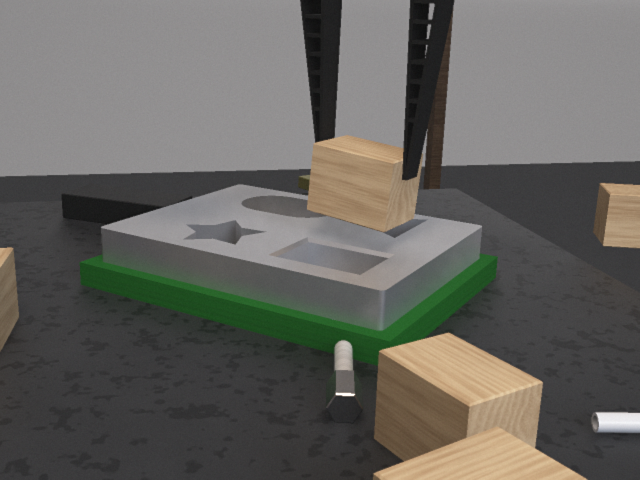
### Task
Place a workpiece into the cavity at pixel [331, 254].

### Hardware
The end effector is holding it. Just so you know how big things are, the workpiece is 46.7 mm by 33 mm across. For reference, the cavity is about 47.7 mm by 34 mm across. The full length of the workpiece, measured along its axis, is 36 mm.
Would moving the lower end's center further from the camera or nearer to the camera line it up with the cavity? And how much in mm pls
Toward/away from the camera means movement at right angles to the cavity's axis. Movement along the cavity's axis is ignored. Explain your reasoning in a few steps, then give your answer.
Lower end at (360, 214), cavity at (331, 254)
Gap along the axis ≈ 13.2 mm
Pushed straight in, it lands at (359, 238)
Its miss has a component of 16.9 px further from the camera
Scale that way ≈ 0.58 px/mm
Offset = 16.9 / 0.58 = 29.1 mm
Answer: nearer, 29.1 mm

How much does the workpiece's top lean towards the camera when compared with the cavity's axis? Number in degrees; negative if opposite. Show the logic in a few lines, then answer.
If it were straight, the workpiece would be seen about 75° from end-on
It's seen about 73° from end-on
Its top leans 75 - 73 = 2° nearer to the camera, so its lower end points further from the camera
Answer: 2

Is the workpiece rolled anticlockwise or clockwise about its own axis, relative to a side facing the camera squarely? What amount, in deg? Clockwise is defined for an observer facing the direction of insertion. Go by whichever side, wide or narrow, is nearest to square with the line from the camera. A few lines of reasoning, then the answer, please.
Across its lower end, its midline runs from (324, 204) to (398, 225)
Square to the camera, that would run from (318, 209) to (403, 220)
So it's rolled about 28° clockwise
Answer: clockwise, 28 degrees
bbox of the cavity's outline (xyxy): [273, 238, 389, 273]
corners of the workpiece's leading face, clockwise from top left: (308, 210), (339, 199), (412, 219), (383, 232)
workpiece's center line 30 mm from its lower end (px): (367, 159)
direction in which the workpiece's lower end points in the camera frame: [-0.10, 0.94, 0.33]
